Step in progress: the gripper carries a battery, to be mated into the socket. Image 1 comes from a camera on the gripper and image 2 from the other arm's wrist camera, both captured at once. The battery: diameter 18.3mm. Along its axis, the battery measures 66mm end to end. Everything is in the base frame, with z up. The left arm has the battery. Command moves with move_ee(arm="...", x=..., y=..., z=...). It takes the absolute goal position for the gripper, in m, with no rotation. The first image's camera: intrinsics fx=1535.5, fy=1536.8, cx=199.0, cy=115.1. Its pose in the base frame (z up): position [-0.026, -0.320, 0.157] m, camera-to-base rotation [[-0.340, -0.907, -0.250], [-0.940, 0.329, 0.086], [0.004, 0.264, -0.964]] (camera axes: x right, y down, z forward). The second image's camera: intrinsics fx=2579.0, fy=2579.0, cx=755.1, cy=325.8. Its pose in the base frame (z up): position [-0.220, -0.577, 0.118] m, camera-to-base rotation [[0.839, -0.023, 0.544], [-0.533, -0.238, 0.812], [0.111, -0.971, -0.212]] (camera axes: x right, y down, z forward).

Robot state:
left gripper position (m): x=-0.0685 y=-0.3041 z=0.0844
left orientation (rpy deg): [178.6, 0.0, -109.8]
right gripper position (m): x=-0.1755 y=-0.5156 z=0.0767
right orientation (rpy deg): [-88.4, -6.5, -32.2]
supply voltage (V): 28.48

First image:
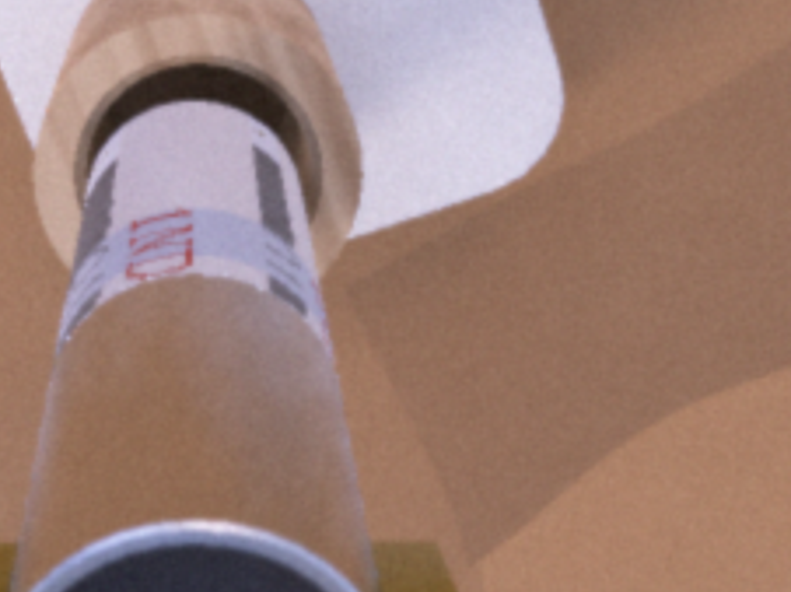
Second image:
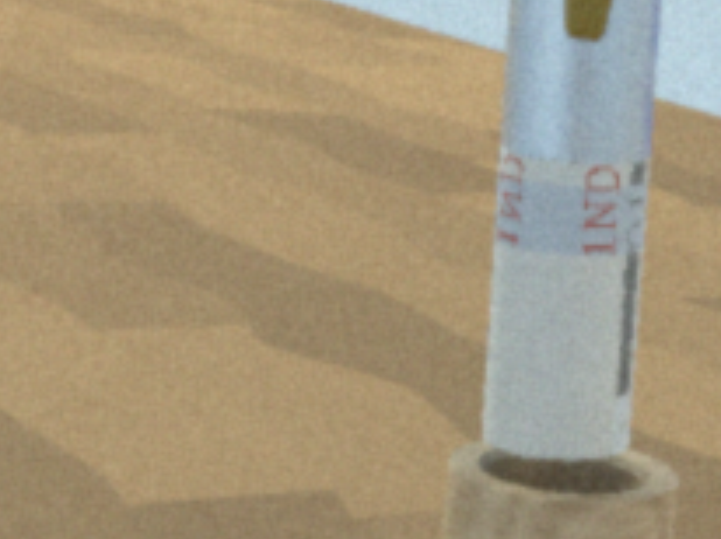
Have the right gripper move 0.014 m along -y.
move_ee(arm="right", x=-0.1755, y=-0.5296, z=0.0767)
